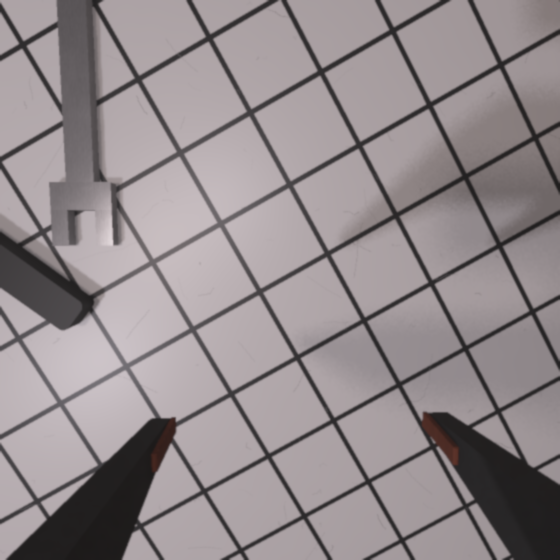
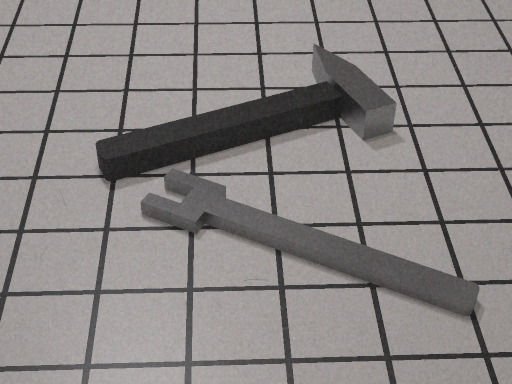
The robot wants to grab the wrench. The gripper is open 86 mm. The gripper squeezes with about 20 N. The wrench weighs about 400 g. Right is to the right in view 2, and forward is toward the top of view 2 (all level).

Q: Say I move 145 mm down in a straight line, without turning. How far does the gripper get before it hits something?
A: All the way
